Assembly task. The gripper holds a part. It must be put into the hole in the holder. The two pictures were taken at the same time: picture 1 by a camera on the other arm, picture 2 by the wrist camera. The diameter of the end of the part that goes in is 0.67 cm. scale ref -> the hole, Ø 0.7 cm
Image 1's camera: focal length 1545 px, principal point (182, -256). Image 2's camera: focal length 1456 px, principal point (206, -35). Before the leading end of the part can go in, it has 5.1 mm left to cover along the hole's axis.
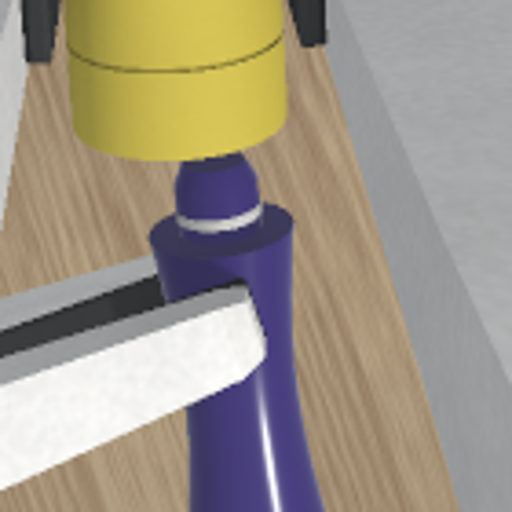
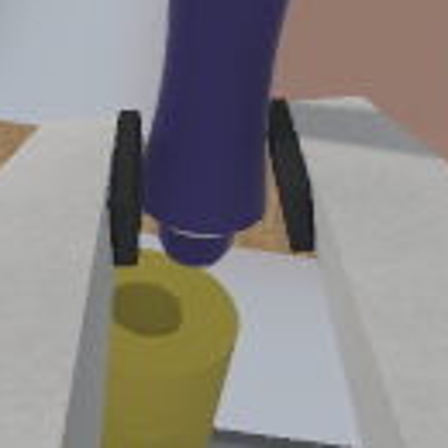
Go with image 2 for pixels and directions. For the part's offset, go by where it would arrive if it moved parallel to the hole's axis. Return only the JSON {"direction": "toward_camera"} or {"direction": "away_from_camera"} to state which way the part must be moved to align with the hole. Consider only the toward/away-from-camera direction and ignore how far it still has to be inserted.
{"direction": "toward_camera"}

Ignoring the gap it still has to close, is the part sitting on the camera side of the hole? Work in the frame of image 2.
No

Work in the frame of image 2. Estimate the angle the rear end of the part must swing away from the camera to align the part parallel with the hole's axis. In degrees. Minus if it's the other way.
-3.0

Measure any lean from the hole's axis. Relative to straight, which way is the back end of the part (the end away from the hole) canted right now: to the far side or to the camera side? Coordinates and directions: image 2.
Far side

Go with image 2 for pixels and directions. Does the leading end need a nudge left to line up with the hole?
Yes

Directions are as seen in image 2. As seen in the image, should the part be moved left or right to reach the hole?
Left
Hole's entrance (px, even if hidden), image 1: (179, 115)
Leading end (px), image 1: (212, 160)
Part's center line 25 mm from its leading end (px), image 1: (249, 463)
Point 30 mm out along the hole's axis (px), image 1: (200, 475)
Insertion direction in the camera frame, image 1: [-0.06, -0.99, -0.15]
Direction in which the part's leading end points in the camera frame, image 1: [-0.12, -0.99, -0.07]
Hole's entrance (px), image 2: (147, 308)
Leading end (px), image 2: (193, 250)
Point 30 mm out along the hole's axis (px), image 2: (216, 11)
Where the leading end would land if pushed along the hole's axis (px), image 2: (182, 295)
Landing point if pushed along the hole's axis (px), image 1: (209, 99)
